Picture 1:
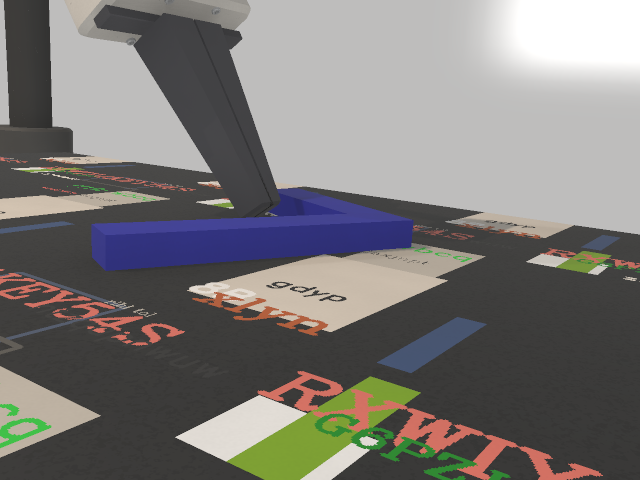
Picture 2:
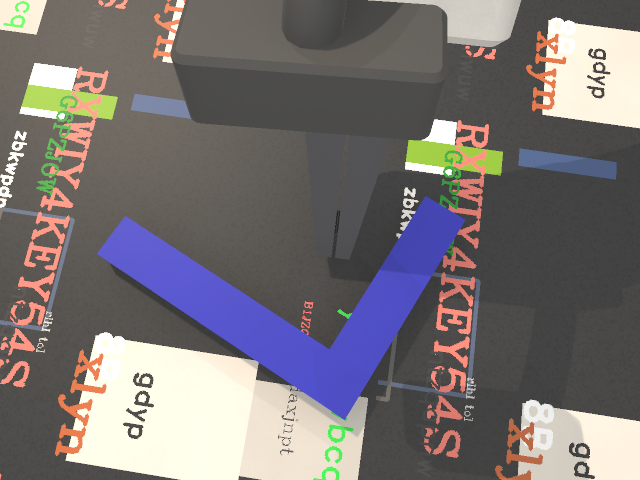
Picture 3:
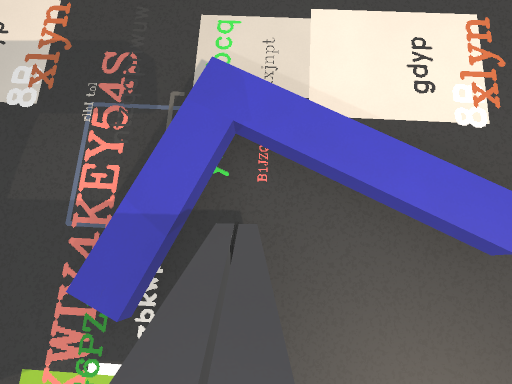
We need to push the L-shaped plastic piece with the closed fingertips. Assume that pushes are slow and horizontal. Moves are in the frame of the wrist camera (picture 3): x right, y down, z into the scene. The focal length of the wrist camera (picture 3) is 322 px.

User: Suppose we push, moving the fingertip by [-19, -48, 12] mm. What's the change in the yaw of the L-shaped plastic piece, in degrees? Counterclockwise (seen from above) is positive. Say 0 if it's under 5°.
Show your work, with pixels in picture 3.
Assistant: The push goes from [237, 240] to [194, 122].
In picture 3, it goes mostly up.
The center of mass is at [275, 172].
The push's line passes left of the center of mass.
Pushing up, left of the center of mass, turns it clockwise.
Answer: -18
